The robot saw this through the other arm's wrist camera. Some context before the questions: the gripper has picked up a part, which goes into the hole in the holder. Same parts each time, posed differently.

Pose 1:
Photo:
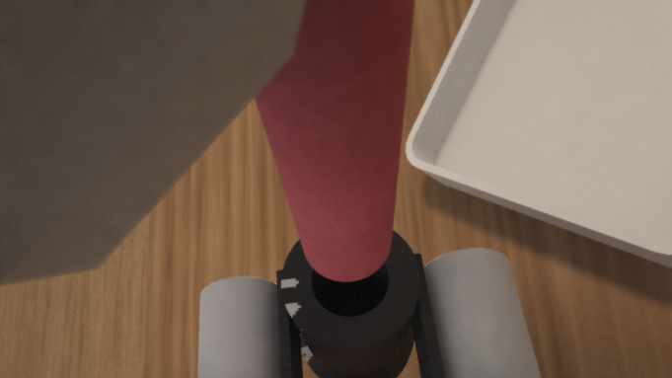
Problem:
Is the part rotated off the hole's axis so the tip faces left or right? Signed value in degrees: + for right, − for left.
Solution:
0
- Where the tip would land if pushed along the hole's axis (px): (351, 281)
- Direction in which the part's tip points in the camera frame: [0.13, 0.32, 0.94]

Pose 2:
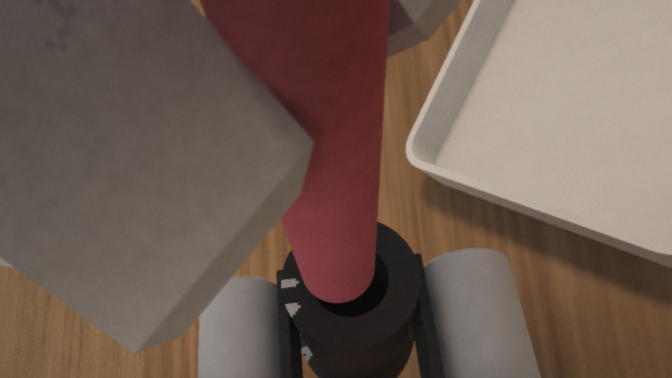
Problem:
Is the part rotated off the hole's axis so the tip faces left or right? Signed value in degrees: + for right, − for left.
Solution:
0
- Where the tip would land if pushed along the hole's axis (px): (338, 273)
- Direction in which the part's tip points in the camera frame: [0.12, 0.30, 0.95]

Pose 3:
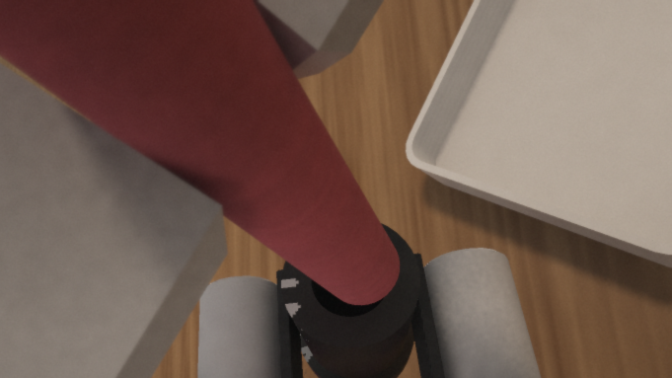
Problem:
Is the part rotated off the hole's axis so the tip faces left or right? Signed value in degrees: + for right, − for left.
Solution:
+12
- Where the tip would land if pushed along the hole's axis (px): (361, 278)
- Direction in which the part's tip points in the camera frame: [0.34, 0.21, 0.92]

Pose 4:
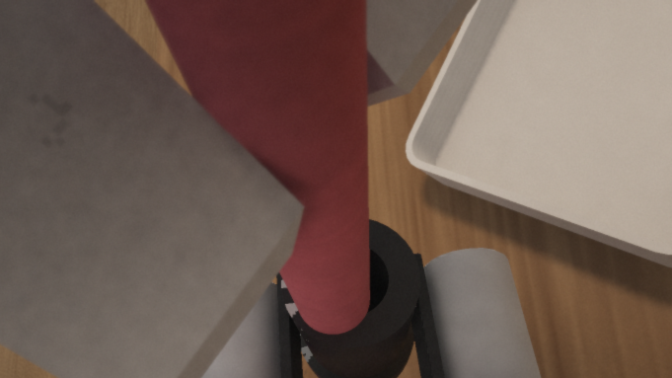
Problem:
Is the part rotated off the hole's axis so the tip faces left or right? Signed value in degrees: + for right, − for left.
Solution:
0
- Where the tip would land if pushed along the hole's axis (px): (333, 299)
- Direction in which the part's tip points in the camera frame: [0.13, 0.32, 0.94]

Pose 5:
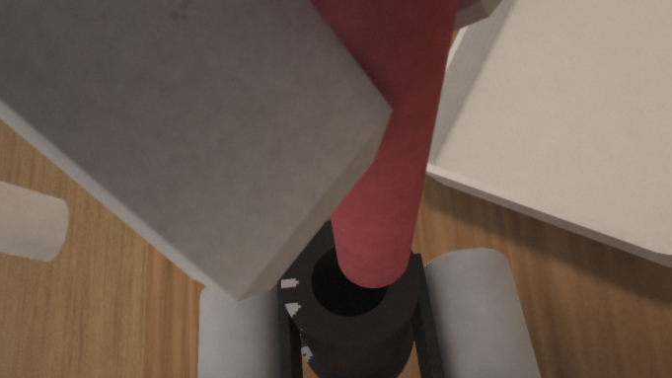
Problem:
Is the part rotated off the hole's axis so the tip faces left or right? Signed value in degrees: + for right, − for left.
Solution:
0
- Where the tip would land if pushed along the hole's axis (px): (373, 254)
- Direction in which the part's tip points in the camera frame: [0.13, 0.32, 0.94]

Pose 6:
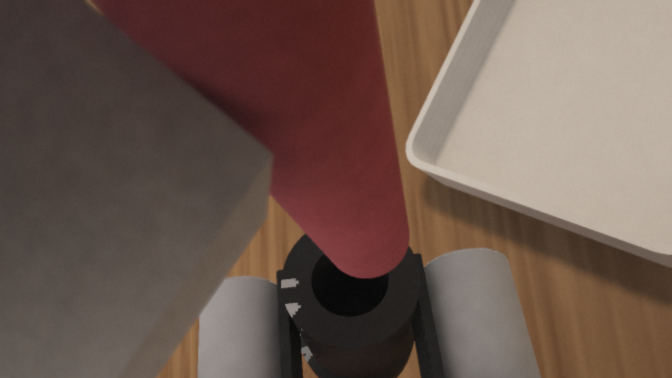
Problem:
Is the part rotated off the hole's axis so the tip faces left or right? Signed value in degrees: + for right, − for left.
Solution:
+7
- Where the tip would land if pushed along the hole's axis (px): (367, 269)
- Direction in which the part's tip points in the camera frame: [0.25, 0.16, 0.96]

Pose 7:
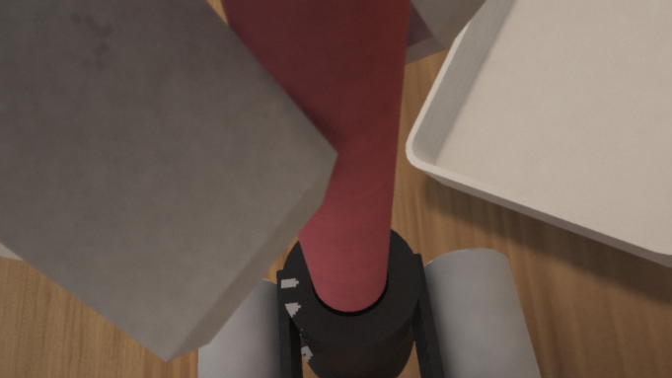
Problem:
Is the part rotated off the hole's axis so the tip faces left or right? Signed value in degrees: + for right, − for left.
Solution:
0
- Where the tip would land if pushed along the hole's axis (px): (349, 279)
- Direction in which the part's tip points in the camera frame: [0.13, 0.32, 0.94]

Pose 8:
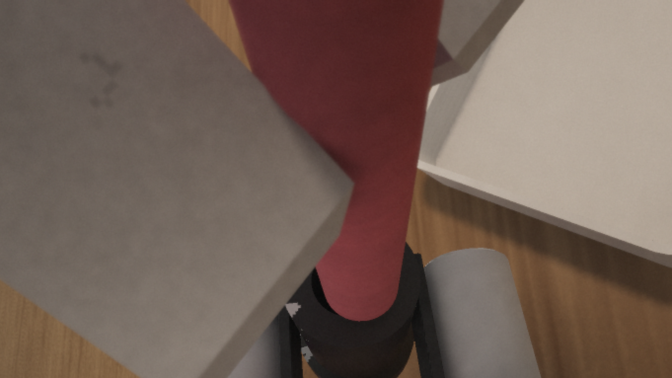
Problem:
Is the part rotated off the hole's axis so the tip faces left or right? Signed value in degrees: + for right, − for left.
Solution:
0
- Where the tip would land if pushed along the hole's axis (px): (360, 288)
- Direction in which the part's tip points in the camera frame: [0.14, 0.30, 0.94]
